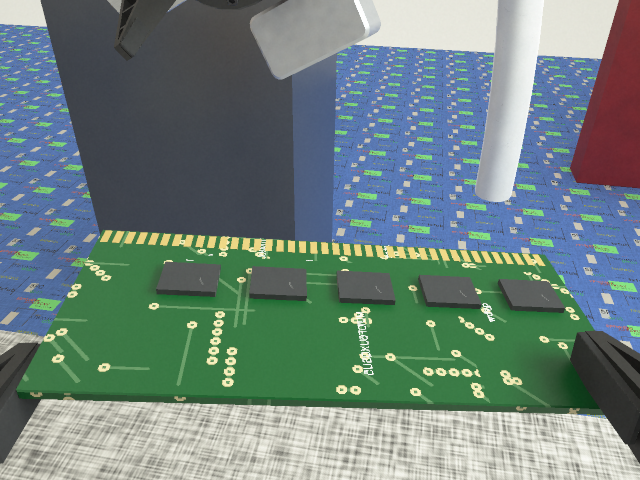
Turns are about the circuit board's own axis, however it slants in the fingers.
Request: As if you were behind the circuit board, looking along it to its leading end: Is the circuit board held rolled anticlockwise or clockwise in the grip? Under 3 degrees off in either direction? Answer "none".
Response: Clockwise
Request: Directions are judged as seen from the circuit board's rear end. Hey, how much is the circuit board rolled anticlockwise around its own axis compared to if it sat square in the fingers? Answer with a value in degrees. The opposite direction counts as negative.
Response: -4.7
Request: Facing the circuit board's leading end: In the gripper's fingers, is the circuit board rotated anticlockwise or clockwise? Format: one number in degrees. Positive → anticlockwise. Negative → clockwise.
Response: 4.7
